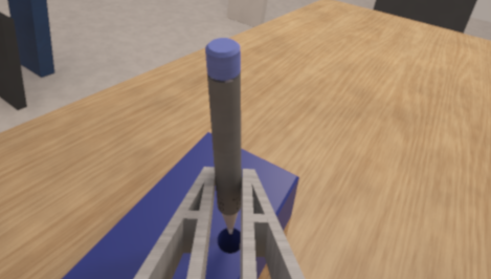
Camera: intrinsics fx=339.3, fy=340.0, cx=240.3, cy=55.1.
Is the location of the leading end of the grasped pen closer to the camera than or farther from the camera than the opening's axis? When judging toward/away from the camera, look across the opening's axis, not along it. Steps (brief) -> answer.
Leading end at (230, 232), opening at (230, 240)
Gap along the axis ≈ 1.6 mm
Pushed straight in, it lands at (230, 234)
Its miss has a component of 5.2 px farther from the camera
Scale that way ≈ 2.22 px/mm
Offset = 5.2 / 2.22 = 2.3 mm
So: farther
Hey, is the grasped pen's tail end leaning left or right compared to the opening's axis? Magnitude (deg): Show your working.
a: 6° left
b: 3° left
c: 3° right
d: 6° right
Leading end at (230, 232)
50 mm back along its center line: (227, 156)
If it were straight, that would be at (235, 153)
The difference has a component of 7.5 px left
At about 2.74 px/mm, that's 7.5 / 2.74 = 2.7 mm
Its tail end leans asin(2.7 / 50) = 3° that way, so its leading end points right
So: b
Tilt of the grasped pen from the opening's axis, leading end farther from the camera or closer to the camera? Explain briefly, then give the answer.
Leading end at (230, 232)
50 mm back along its center line: (227, 156)
If it were straight, that would be at (235, 153)
The difference has a component of 3.2 px closer to the camera
At about 2.13 px/mm, that's 3.2 / 2.13 = 1.5 mm
Its tail end leans asin(1.5 / 50) = 2° that way, so its leading end points farther from the camera
So: farther
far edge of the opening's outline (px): (231, 227)
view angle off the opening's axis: 30°
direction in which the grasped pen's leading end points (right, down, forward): [0.01, 0.84, 0.55]
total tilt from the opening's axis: 4°
